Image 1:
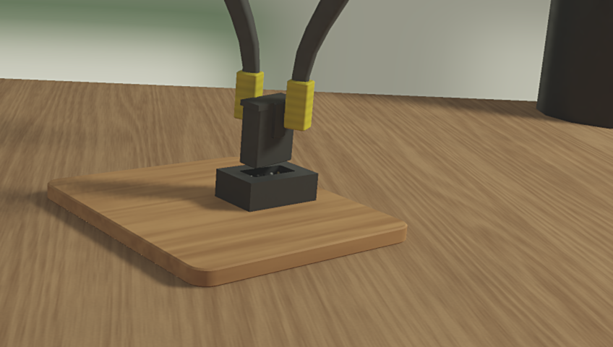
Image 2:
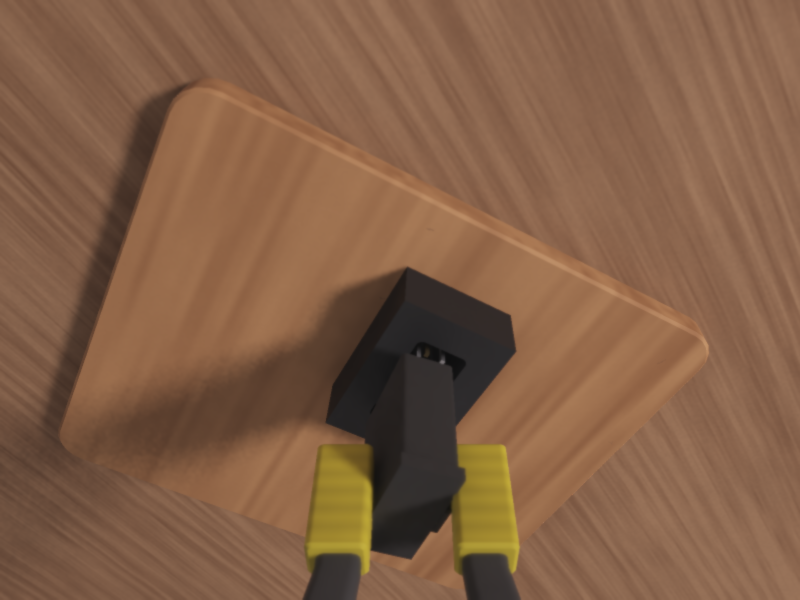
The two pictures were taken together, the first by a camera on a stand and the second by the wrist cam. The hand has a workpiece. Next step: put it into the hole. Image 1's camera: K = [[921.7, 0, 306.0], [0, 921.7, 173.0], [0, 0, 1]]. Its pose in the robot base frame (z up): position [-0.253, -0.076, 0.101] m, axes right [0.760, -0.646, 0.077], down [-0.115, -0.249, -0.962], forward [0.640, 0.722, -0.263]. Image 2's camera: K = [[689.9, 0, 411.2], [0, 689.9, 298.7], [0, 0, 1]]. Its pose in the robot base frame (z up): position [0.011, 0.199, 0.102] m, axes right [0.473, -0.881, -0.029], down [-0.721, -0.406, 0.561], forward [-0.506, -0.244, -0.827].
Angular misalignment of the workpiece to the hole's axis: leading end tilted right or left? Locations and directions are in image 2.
left
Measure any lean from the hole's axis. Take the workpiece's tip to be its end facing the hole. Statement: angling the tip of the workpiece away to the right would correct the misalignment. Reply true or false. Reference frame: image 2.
true
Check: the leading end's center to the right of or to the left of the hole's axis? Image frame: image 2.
left
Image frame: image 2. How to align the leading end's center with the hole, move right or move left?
right
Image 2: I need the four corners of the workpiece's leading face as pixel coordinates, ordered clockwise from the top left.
(402, 350), (453, 365), (411, 438), (364, 425)
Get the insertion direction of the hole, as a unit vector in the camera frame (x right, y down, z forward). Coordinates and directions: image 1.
[-0.08, 0.96, 0.26]
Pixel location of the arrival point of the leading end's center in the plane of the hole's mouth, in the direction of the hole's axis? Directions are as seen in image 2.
(408, 384)
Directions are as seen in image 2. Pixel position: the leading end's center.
(407, 396)
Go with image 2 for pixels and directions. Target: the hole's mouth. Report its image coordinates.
(416, 388)
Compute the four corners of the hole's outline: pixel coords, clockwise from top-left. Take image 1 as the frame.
(238, 170), (280, 164), (296, 171), (254, 177)
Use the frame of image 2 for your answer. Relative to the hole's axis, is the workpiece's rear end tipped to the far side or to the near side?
far side
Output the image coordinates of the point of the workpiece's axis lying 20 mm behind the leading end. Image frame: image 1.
(269, 105)
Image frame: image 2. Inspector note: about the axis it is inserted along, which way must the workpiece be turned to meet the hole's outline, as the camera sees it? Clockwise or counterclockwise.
clockwise
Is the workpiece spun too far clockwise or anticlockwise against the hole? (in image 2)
anticlockwise
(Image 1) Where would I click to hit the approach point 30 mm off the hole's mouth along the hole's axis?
(273, 86)
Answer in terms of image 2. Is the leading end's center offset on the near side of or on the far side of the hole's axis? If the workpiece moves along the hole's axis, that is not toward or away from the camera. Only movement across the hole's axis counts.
near side
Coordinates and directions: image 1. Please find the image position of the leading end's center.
(265, 161)
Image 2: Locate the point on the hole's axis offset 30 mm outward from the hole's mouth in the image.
(411, 542)
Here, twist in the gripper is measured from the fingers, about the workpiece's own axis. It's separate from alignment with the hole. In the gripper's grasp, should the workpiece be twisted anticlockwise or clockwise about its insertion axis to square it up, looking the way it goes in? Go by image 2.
Anticlockwise
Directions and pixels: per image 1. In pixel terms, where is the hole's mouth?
(267, 170)
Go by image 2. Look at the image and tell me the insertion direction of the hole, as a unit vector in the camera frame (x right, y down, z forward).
[0.03, -0.56, 0.83]
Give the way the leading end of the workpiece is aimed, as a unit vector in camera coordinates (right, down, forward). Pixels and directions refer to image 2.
[0.00, -0.61, 0.80]
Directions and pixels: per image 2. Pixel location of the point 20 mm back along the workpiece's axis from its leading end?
(406, 500)
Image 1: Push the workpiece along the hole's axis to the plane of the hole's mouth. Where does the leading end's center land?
(265, 169)
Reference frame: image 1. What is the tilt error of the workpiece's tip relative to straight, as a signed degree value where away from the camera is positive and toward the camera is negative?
+4°
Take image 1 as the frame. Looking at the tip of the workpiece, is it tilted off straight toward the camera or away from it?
Away
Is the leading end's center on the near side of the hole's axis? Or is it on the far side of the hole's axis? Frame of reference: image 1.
far side
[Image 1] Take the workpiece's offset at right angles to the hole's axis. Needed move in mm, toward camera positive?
1.5 mm
